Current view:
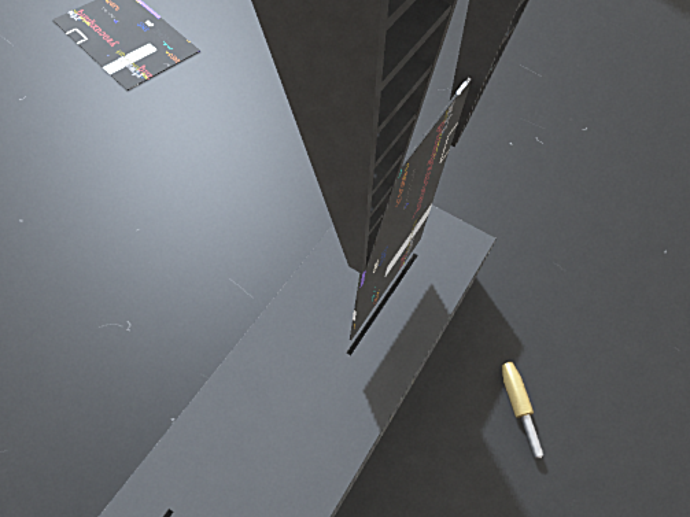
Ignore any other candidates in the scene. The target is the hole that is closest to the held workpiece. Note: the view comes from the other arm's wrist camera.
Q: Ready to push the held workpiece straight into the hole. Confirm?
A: Yes. It's lined up and straight, so guide it straight in.
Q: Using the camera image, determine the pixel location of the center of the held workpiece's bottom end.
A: [387, 286]
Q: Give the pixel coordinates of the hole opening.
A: [384, 301]
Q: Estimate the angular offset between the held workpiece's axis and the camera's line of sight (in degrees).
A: 28.3
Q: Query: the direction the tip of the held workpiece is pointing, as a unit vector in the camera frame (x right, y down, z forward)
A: [-0.05, 0.51, 0.86]
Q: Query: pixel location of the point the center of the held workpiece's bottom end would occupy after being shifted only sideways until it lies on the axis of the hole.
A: [387, 287]
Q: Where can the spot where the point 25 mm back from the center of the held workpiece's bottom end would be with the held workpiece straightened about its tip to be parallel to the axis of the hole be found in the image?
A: [395, 254]
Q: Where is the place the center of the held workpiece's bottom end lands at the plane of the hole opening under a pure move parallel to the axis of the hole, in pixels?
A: [383, 301]
